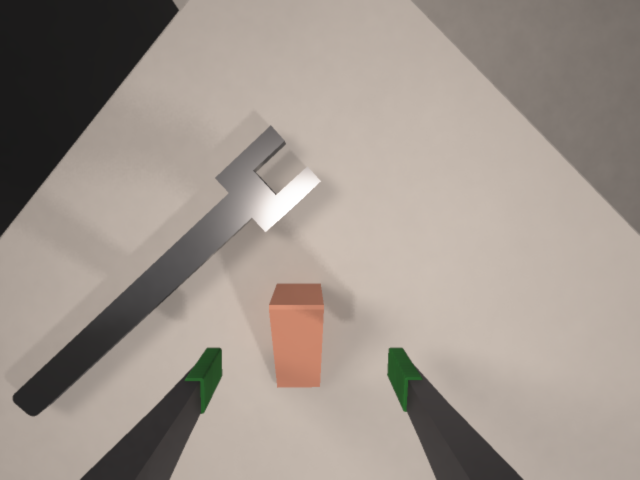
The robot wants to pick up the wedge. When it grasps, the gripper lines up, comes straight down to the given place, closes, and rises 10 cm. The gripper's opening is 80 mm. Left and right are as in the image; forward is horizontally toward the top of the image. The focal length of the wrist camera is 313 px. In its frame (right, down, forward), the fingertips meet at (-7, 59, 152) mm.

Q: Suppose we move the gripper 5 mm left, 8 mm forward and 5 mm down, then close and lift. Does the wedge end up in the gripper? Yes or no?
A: Yes

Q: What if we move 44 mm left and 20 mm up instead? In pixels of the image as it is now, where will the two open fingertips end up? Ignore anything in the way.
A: (101, 388) and (295, 387)

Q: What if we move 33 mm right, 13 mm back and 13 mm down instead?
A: (292, 372) and (440, 371)
